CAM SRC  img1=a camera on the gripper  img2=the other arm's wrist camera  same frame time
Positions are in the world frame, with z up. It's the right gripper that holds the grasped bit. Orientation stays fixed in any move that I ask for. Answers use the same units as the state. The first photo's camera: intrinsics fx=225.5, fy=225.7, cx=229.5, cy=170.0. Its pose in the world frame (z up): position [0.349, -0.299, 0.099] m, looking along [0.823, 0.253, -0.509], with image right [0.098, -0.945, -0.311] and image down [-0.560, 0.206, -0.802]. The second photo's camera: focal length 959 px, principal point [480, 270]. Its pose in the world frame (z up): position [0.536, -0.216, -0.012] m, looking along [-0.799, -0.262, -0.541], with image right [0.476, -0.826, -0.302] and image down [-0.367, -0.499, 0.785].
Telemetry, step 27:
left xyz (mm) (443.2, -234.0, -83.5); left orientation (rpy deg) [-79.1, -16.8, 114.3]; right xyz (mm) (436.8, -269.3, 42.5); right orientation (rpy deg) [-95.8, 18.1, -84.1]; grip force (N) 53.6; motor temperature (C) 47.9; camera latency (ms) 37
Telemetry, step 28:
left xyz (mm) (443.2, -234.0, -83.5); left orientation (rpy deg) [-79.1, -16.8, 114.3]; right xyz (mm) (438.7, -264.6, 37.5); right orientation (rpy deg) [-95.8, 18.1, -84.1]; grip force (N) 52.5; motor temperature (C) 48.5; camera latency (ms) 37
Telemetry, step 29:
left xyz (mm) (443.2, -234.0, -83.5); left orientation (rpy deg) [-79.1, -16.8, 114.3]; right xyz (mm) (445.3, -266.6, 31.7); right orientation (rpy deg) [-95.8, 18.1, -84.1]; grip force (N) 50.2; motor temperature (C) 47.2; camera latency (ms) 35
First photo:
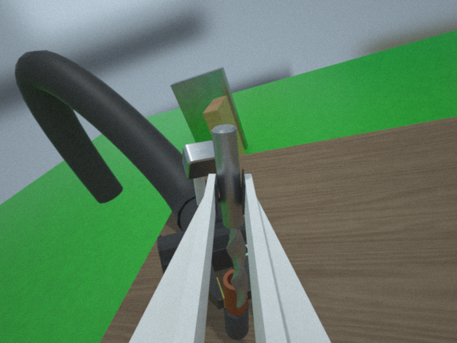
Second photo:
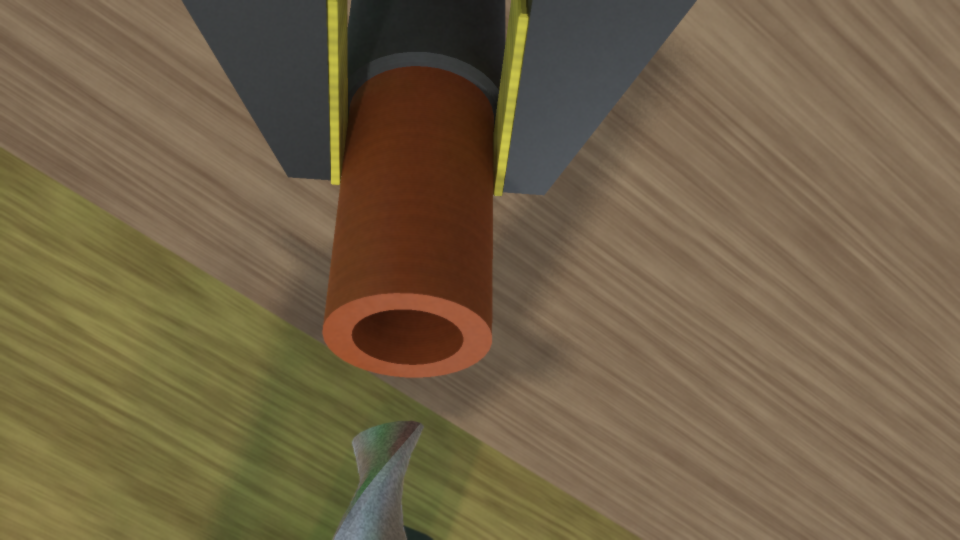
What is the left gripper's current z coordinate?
-83.5
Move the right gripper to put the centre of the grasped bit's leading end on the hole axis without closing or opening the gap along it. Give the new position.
(463.9, -259.9, 30.9)
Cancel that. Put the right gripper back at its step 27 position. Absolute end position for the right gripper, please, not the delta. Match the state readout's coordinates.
(436.8, -269.3, 42.5)
